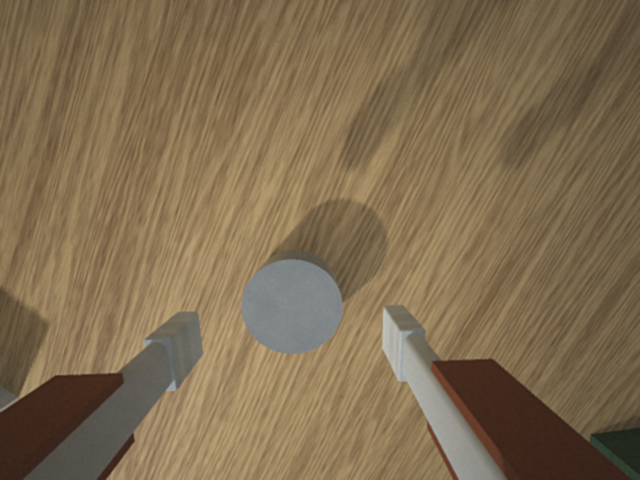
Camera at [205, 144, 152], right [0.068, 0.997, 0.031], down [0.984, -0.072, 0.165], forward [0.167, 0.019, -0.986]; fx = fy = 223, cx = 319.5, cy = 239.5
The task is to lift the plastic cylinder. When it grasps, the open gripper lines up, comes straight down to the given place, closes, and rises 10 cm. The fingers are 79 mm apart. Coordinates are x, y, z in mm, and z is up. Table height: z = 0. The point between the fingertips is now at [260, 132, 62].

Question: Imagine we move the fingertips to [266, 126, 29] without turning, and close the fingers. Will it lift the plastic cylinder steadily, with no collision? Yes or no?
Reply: No
